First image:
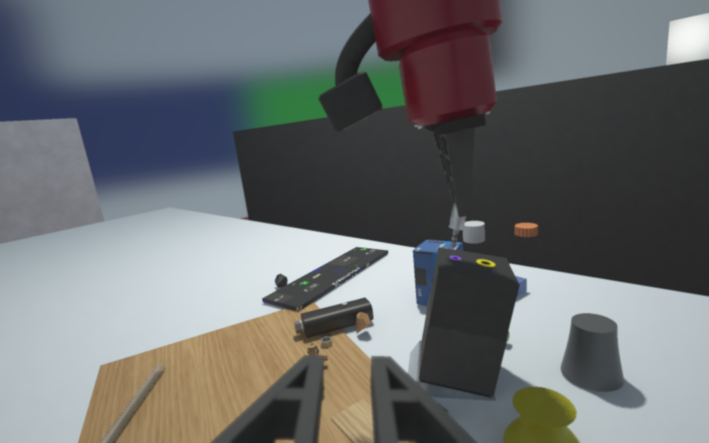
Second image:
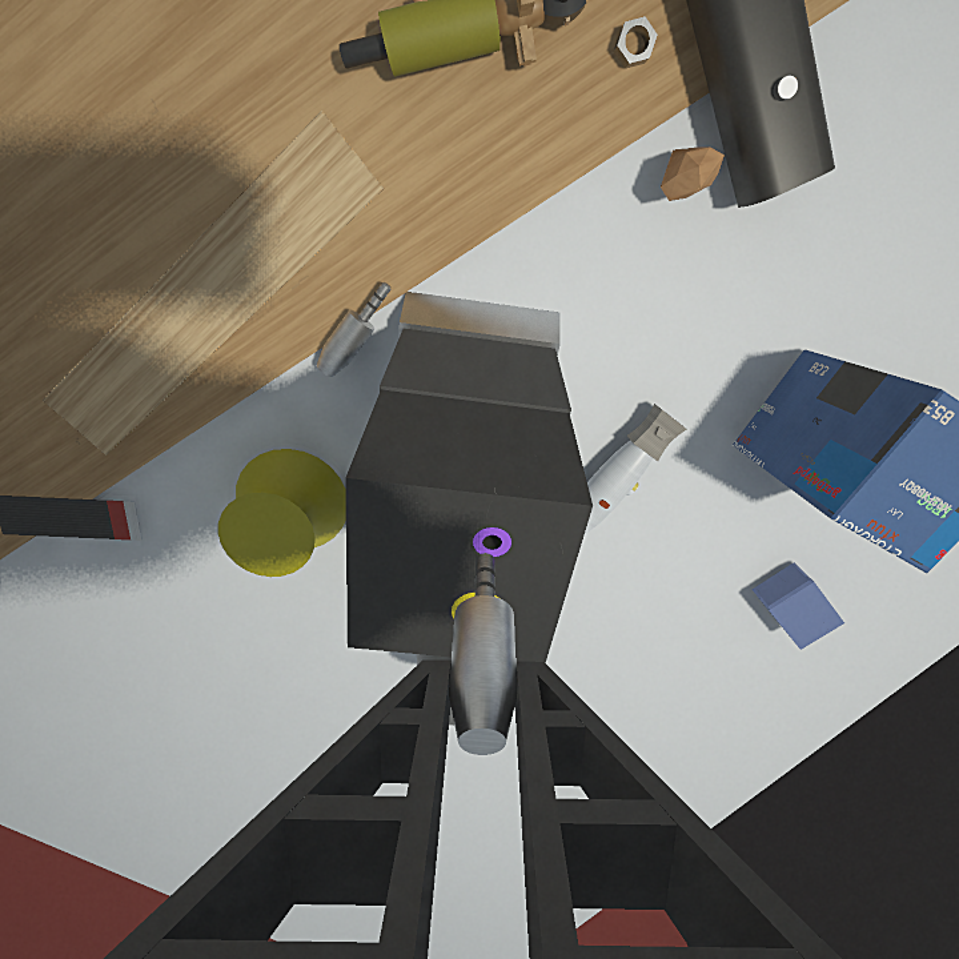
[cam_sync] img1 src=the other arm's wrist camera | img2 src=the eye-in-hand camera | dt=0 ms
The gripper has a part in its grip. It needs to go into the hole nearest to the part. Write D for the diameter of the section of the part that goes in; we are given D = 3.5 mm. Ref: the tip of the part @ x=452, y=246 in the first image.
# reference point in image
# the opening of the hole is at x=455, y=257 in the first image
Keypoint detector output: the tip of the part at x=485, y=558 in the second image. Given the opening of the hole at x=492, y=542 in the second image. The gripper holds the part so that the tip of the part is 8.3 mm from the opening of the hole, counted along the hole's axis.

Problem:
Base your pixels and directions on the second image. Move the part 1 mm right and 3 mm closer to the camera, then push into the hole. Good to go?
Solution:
Not yet. That move goes the wrong way. Shift the part 1 mm right and 3 mm farther from the camera. Then guide it straight in.
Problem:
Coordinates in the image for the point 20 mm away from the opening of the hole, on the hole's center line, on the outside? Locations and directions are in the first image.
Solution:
x=460, y=231
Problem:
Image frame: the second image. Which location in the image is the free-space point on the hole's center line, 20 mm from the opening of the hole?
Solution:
x=492, y=619
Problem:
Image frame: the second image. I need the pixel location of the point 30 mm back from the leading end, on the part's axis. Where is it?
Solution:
x=482, y=704
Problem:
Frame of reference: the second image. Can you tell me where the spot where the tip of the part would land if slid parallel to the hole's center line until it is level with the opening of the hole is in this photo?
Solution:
x=485, y=529
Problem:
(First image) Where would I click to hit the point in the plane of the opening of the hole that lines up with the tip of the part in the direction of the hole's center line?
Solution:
x=450, y=258
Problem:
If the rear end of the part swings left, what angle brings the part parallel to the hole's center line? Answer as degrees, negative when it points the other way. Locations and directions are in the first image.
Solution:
0.0
